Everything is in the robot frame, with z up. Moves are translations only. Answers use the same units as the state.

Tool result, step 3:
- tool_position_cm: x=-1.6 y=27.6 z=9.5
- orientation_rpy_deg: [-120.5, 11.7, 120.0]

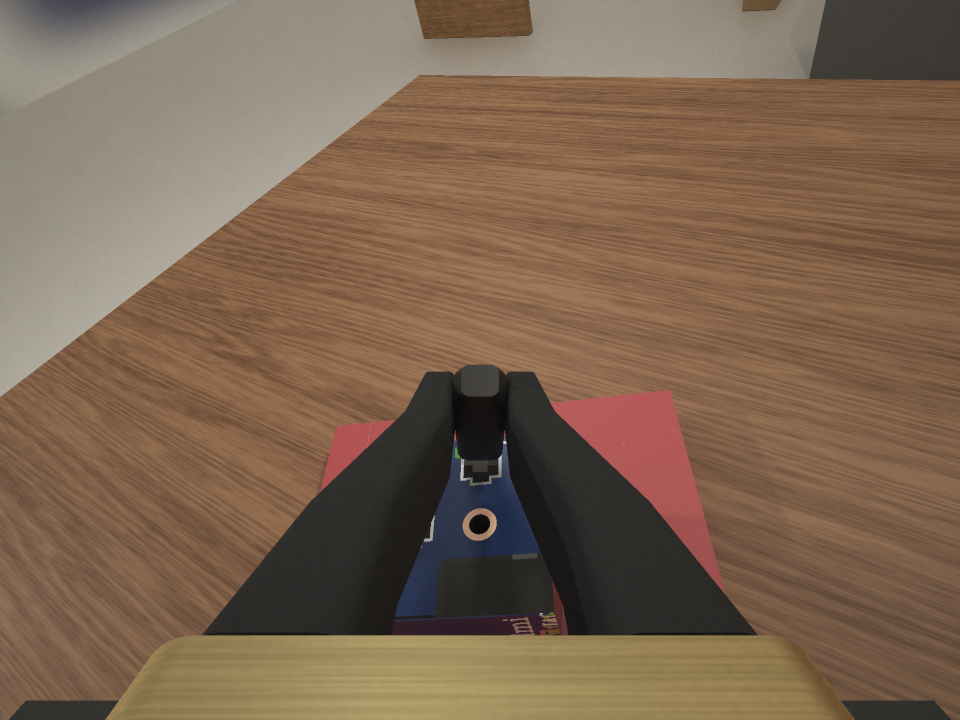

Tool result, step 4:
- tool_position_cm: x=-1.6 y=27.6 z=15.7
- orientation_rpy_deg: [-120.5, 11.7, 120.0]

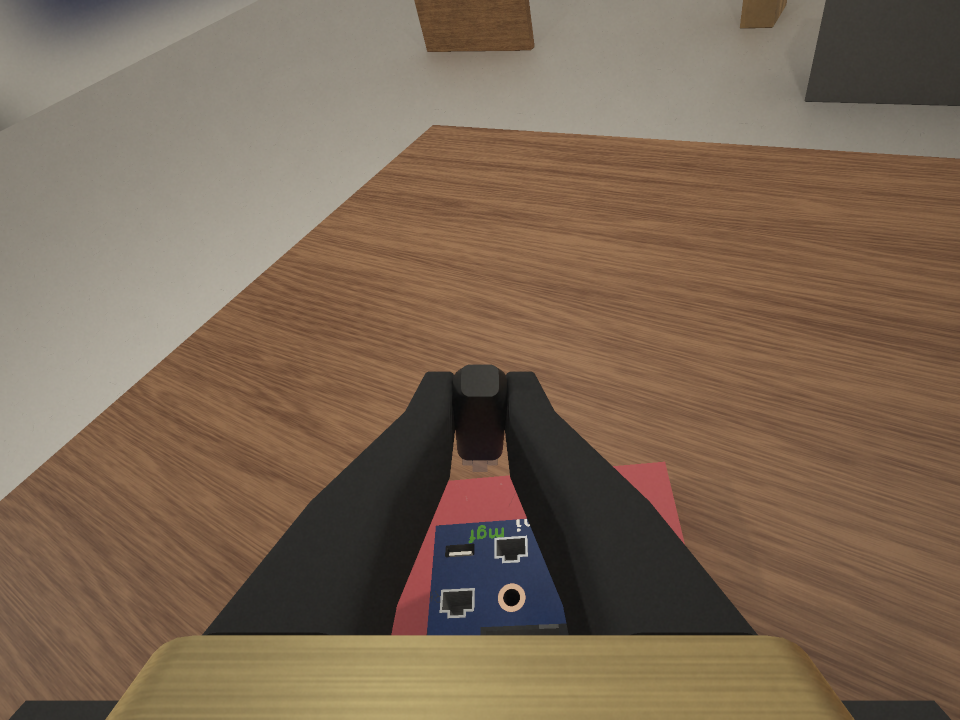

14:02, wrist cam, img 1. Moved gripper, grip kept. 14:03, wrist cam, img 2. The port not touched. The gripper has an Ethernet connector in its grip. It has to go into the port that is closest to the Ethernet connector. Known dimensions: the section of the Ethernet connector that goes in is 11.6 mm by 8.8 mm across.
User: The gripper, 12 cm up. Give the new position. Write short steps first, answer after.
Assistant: Now at x=-1.6 y=27.6 z=15.7
Move by x=0.0 y=0.0 z=12.0
x: -1.6 + 0.0 = -1.6
y: 27.6 + 0.0 = 27.6
z: 15.7 + 12.0 = 27.7
=> x=-1.6 y=27.6 z=27.7
